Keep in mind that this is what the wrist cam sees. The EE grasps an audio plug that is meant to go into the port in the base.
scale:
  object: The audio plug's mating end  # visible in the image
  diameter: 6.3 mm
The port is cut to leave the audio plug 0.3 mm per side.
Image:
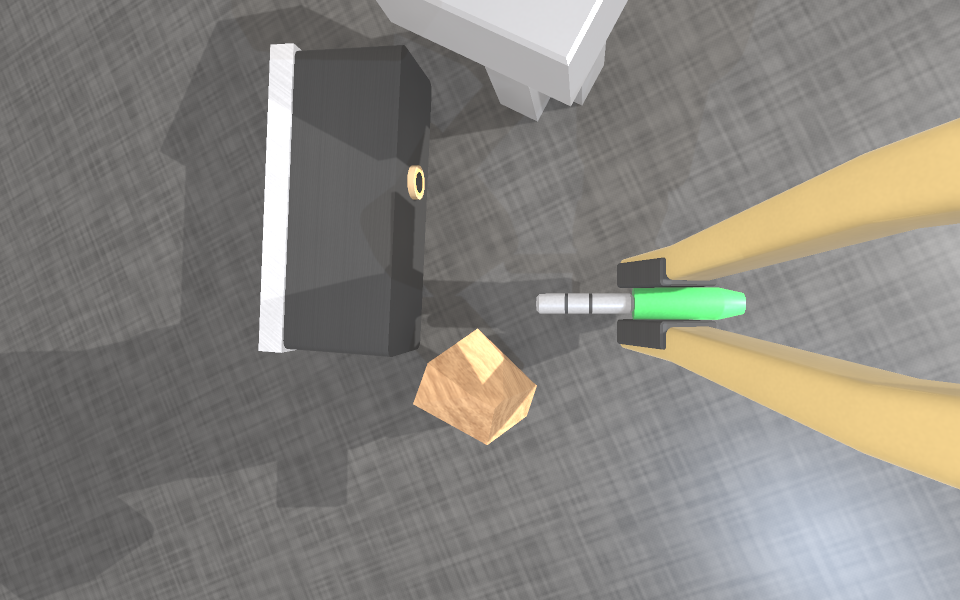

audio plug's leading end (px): (536, 303)
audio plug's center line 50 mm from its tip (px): (701, 303)
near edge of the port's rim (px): (415, 181)
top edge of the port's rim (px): (419, 172)
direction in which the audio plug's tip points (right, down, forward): [-0.98, 0.00, 0.19]
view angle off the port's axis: 71°
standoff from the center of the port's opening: 42.3 mm
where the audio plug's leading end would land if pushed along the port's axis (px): (412, 297)
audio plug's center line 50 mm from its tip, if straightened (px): (701, 312)
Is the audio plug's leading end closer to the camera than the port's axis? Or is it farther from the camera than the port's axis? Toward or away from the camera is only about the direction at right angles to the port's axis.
closer
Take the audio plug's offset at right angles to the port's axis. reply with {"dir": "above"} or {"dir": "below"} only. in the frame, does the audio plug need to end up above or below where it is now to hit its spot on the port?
{"dir": "above"}
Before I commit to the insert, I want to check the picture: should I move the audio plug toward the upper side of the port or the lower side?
Move it toward the upper side in the picture.
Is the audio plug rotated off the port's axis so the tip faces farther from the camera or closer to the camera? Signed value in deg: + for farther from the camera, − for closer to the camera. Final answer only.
-1
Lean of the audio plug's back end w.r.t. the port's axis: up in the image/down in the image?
up
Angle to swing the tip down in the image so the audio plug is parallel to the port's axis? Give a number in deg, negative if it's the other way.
-3
